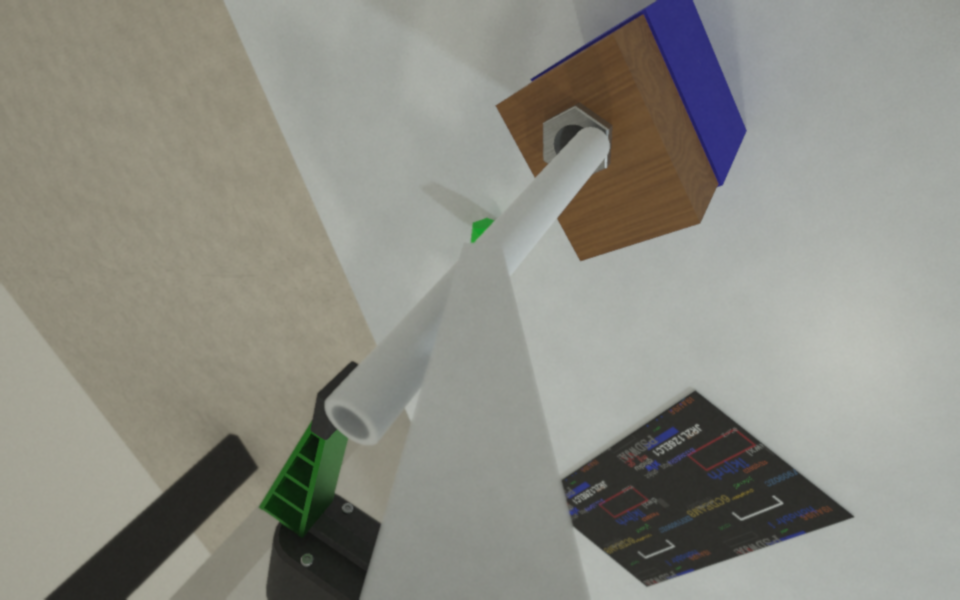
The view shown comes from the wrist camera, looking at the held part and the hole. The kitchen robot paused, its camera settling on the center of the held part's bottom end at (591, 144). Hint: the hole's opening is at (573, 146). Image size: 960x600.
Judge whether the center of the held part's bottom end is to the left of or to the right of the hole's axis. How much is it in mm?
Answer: Right, 7.0 mm
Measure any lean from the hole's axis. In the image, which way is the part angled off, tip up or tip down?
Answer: Tip up
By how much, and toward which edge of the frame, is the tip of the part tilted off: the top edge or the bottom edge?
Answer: 3.1° toward the top edge
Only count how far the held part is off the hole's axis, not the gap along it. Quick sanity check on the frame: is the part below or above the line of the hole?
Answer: Above
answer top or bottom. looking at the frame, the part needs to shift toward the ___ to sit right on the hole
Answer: bottom
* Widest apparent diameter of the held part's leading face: 36 px
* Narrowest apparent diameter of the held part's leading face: 33 px
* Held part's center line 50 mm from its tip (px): (518, 229)
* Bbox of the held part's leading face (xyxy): [574, 127, 609, 162]
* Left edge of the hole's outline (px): (553, 142)
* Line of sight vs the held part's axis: 29.7°
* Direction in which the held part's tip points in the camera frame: [0.47, -0.58, 0.67]
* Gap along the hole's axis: 4.8 mm
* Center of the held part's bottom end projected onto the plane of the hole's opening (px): (597, 139)
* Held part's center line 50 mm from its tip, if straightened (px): (518, 219)
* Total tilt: 3.1°
